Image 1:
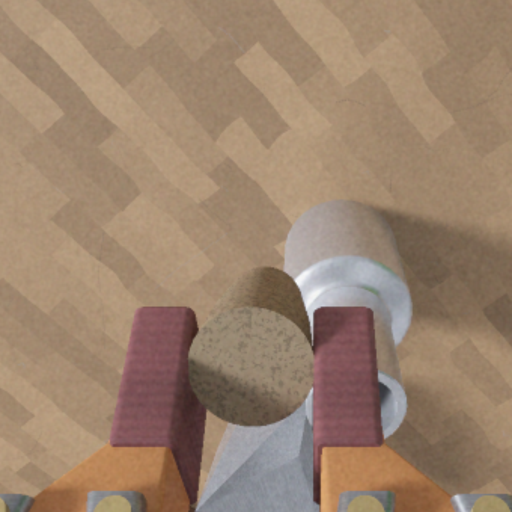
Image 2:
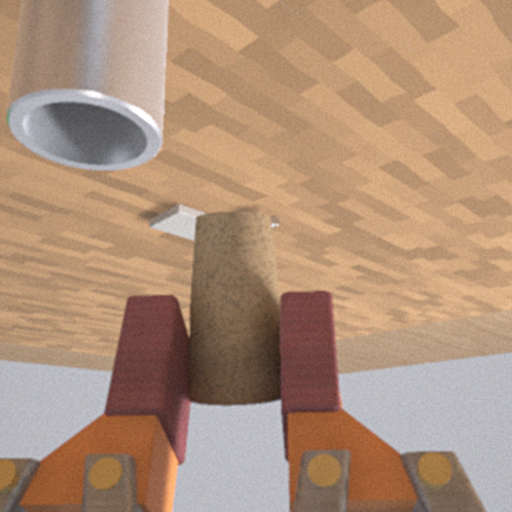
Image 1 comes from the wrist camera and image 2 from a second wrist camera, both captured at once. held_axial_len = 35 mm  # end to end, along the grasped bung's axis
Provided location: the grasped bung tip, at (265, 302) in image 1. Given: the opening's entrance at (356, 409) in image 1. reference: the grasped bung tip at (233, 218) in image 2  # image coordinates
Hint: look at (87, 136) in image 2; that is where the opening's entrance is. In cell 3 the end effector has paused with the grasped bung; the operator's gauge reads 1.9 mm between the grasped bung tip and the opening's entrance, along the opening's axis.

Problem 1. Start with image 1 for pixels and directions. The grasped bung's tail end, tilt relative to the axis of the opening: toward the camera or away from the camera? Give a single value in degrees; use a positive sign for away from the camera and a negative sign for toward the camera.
-14

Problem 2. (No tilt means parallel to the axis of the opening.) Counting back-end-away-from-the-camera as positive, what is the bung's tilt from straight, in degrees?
-14 degrees

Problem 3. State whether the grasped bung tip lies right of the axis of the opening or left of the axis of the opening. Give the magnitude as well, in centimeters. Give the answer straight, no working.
Left, 1.85 cm

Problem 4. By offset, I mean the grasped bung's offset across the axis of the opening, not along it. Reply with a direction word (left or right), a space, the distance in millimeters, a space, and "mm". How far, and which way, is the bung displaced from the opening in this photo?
left 18.5 mm

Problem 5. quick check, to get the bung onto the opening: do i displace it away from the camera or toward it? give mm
away from the camera, 28.2 mm

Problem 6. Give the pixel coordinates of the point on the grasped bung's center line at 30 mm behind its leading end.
(253, 356)

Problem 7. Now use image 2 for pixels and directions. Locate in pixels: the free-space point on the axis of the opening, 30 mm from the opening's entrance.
(70, 332)

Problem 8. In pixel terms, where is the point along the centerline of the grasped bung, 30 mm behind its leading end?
(236, 372)

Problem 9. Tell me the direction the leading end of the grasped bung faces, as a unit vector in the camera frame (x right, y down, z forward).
[-0.02, -1.00, 0.04]

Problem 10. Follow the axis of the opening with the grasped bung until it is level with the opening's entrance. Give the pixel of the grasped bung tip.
(233, 209)

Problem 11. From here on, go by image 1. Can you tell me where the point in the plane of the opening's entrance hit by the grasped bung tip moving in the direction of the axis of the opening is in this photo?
(266, 298)
